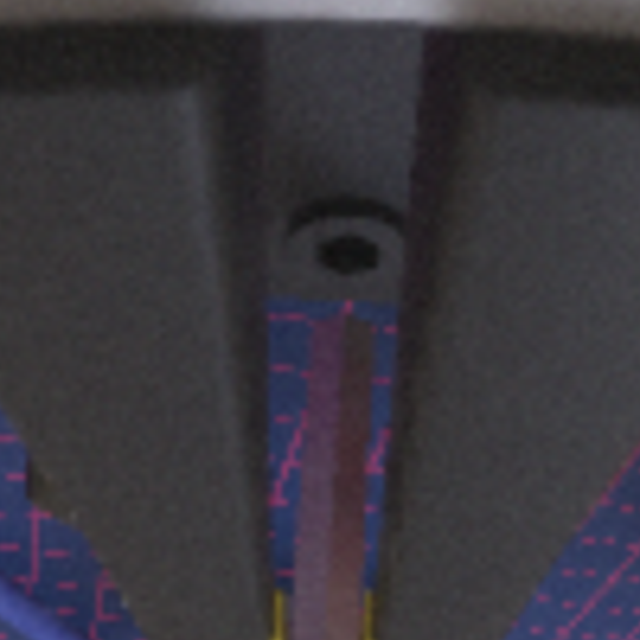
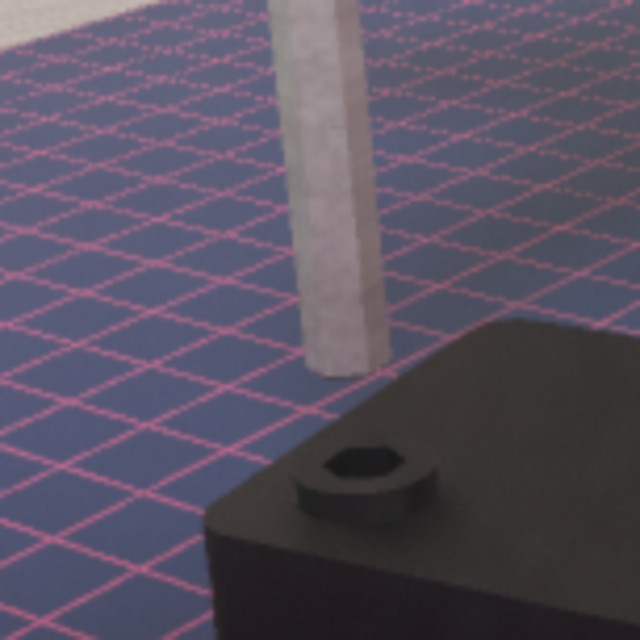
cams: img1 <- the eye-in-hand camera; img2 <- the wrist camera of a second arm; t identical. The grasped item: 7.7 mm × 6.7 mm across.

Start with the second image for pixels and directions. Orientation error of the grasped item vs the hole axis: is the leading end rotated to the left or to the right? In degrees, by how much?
Right, 1°
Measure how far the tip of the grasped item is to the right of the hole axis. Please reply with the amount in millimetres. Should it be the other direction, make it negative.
-0.6
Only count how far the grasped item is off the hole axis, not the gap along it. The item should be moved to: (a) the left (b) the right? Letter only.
b
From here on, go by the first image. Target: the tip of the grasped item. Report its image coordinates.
(344, 330)
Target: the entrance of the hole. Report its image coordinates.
(347, 255)
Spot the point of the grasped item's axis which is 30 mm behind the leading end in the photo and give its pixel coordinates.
(329, 570)
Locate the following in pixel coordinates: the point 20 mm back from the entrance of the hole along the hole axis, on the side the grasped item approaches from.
(343, 402)
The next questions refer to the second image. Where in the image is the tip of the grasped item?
(349, 367)
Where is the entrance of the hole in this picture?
(364, 462)
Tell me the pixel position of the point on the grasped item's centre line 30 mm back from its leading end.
(317, 43)
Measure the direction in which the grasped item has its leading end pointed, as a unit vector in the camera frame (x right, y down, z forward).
[0.05, 0.93, 0.37]
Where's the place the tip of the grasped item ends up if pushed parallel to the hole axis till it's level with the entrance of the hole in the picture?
(357, 466)
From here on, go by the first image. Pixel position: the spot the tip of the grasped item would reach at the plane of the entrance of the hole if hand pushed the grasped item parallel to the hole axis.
(346, 260)
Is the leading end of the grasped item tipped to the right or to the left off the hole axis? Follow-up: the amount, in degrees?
Right, 2°
